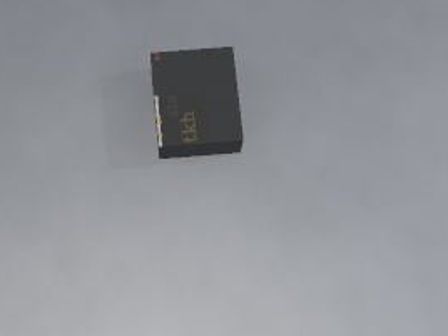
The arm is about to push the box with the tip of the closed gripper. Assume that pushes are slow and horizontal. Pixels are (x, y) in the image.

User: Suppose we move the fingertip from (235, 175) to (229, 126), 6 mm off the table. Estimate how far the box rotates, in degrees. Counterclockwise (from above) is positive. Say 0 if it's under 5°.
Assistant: 13
